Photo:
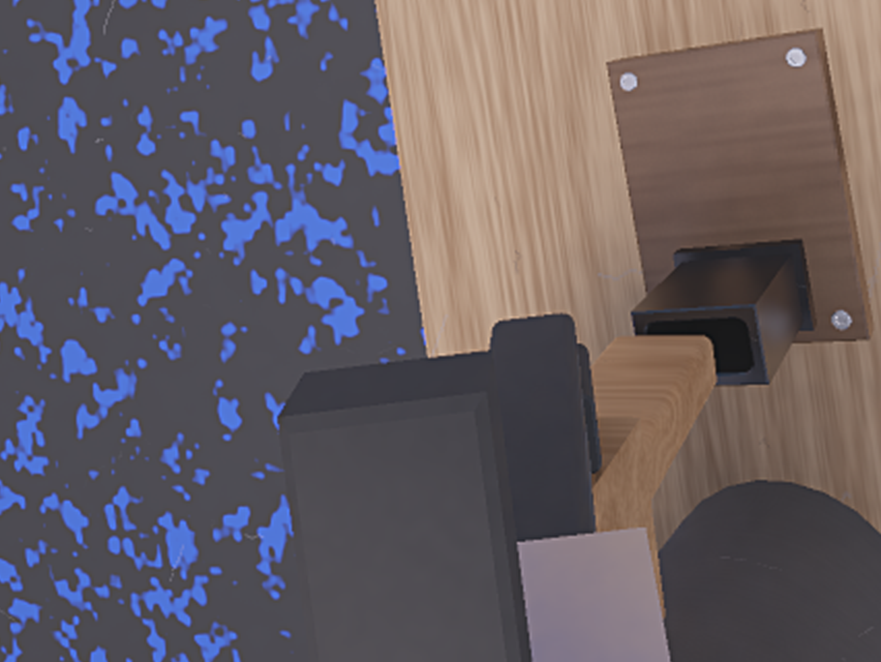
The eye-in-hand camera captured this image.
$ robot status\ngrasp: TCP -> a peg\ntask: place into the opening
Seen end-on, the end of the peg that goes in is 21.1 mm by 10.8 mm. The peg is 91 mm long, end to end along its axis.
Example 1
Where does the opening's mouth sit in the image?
[698, 348]
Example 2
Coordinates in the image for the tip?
[663, 362]
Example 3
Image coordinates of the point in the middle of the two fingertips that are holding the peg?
[557, 514]
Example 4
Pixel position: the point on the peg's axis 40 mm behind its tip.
[605, 445]
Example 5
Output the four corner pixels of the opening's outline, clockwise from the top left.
[643, 323], [744, 318], [754, 373], [653, 376]
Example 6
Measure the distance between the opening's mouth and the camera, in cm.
24.5 cm
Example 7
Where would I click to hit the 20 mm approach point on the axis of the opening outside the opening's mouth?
[670, 383]
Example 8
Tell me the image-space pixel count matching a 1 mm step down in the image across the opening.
4.8
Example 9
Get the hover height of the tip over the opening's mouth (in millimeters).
4.0 mm
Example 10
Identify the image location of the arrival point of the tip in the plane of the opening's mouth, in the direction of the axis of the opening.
[668, 355]
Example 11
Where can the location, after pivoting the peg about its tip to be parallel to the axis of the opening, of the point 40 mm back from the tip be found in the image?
[596, 442]
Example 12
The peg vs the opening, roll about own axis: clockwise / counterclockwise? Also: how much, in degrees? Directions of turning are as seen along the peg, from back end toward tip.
Clockwise, 3°
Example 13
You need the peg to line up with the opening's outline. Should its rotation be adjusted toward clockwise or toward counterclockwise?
It should be adjusted toward counterclockwise.
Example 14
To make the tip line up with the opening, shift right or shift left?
Right
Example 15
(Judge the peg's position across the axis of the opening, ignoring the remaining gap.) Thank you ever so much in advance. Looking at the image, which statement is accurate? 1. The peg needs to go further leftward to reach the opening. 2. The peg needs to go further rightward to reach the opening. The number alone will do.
2
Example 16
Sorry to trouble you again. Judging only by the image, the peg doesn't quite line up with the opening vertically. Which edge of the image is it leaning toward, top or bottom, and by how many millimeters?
Bottom, 2.5 mm
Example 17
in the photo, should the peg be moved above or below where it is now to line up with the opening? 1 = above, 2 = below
1
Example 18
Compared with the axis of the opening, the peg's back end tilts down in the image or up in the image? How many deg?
0°
